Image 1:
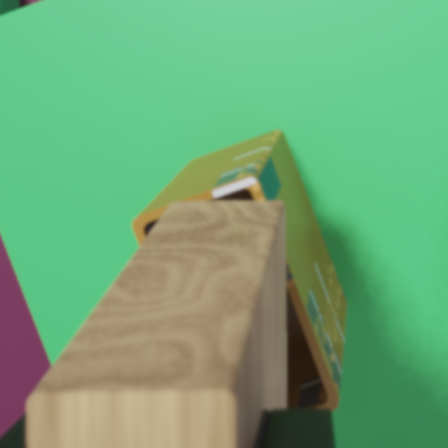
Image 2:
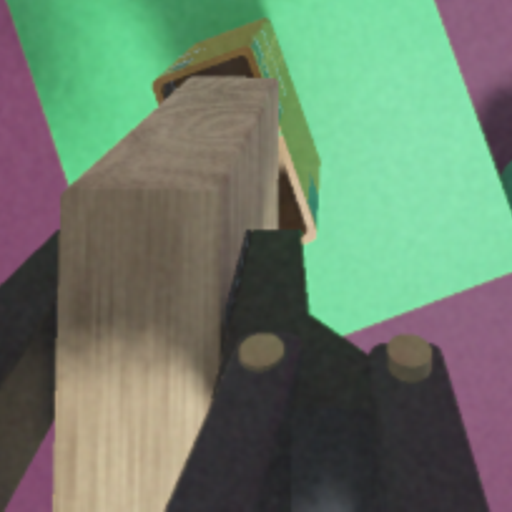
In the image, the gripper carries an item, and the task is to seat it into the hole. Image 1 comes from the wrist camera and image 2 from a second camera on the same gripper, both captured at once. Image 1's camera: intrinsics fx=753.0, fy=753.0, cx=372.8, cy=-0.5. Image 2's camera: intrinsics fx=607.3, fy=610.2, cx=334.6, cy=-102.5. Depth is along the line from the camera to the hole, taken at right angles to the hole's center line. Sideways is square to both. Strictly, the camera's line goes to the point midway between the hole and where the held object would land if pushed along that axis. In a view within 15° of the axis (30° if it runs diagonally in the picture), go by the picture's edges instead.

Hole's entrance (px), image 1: (236,314)
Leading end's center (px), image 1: (228,317)
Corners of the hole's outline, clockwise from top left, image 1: (140,224), (249,185), (330,402), (222,440)
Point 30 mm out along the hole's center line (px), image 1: (196,413)
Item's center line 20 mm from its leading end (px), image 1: (206,383)
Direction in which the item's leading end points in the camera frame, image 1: [-0.03, -0.05, 1.00]
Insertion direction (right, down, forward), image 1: [0.00, -0.04, 1.00]
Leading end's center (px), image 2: (231,175)
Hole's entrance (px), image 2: (233,159)
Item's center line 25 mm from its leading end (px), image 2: (202,233)
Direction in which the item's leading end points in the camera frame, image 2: [0.03, 0.05, 1.00]
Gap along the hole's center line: 4.7 mm
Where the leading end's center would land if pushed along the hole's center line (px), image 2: (235,166)
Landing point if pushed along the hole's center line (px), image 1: (233,305)
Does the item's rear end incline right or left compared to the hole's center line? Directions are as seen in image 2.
Left
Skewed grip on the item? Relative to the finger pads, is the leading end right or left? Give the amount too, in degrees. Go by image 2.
2° right
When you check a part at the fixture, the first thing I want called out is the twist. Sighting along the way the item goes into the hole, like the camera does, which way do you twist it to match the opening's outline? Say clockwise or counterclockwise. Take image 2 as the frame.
counterclockwise
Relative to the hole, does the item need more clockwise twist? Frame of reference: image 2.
No.
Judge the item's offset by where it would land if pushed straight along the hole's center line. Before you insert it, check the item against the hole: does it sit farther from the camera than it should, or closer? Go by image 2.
Farther
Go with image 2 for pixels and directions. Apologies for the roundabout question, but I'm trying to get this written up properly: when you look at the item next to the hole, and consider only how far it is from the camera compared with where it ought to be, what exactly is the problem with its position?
It's too far from the camera
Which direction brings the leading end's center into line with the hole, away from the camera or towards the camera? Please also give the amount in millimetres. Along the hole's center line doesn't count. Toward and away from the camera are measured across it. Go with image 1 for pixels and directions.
1.2 mm away
